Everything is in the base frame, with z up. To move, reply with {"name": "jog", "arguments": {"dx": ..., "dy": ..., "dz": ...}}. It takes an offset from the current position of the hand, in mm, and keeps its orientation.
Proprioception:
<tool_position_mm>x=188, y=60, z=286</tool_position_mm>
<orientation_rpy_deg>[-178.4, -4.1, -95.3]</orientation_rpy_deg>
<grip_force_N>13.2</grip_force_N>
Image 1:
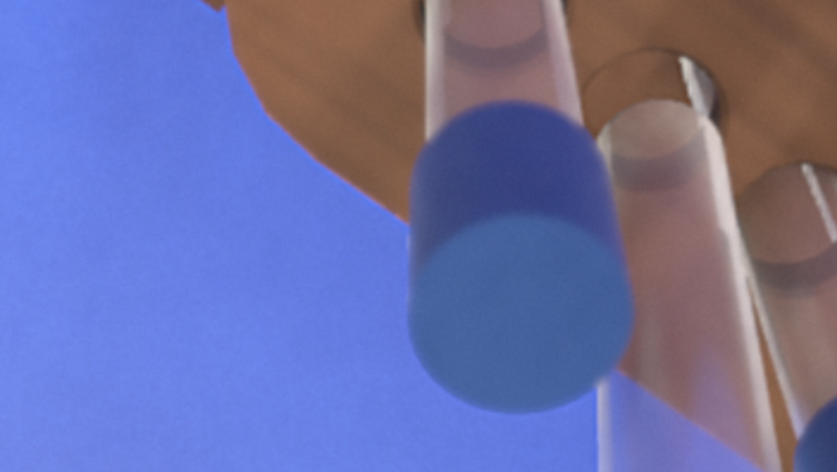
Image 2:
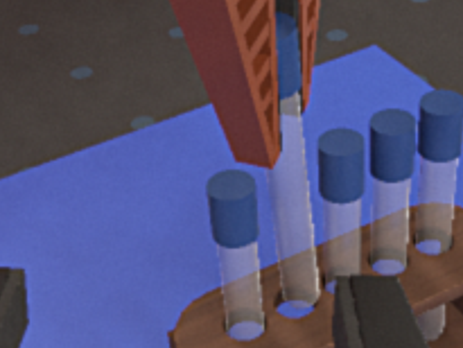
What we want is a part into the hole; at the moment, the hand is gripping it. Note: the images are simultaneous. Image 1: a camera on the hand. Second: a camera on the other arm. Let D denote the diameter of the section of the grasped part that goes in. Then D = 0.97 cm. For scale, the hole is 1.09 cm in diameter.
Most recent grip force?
13.2 N
